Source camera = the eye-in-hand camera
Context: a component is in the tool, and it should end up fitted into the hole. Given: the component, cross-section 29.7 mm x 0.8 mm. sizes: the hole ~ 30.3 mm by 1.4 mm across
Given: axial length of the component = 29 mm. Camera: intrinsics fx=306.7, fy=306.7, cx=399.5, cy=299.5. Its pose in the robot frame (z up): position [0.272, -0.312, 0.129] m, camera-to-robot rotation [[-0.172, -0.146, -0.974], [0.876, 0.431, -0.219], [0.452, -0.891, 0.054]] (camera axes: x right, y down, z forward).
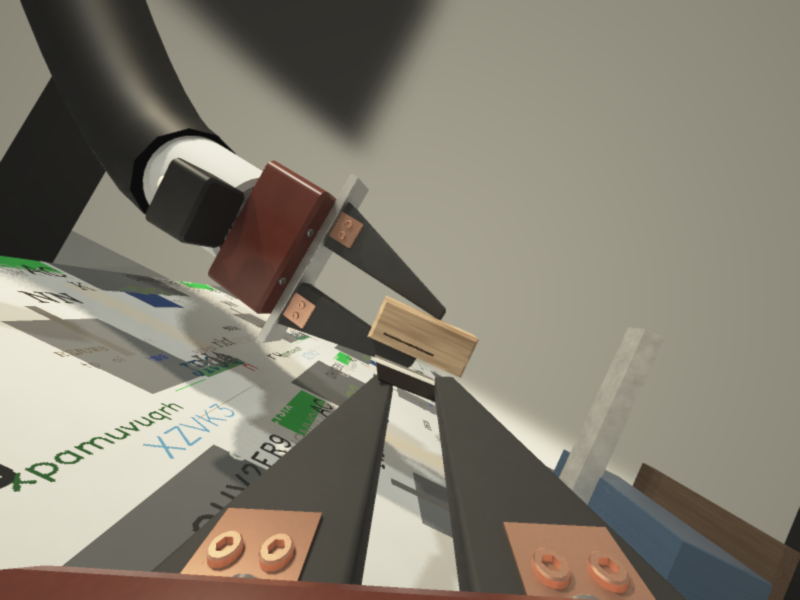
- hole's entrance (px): (408,344)
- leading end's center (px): (403,367)
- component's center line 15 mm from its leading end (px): (408,379)
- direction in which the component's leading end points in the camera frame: [-0.12, -0.12, 0.99]
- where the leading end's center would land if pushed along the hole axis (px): (403,353)
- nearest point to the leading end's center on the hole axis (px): (409,357)
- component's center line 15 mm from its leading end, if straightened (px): (403,377)

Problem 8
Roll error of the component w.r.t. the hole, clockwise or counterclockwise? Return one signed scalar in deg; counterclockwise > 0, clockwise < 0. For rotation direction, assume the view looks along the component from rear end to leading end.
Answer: -0.3

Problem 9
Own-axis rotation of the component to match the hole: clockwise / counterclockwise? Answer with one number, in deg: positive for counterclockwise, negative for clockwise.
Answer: 0.3

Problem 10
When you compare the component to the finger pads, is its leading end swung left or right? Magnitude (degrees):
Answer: 9.9° left

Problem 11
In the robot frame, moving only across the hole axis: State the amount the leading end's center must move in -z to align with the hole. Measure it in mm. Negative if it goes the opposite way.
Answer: -5.4

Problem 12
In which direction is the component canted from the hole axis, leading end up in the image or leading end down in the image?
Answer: up

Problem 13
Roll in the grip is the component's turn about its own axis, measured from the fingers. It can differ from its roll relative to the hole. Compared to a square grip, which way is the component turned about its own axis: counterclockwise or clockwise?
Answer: clockwise

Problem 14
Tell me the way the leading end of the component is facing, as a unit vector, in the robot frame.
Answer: [-0.92, -0.37, 0.11]

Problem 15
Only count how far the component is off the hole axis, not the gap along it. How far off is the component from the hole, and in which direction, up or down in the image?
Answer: 4.8 mm down

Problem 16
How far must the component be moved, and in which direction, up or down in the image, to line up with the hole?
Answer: 4.8 mm up

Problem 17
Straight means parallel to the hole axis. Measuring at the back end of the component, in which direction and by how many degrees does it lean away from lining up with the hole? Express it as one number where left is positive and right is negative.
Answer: -7.8°

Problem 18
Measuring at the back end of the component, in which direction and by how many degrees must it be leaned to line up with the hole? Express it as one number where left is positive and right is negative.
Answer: +7.8°

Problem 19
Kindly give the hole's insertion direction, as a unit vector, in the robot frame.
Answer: [-0.96, -0.24, 0.12]
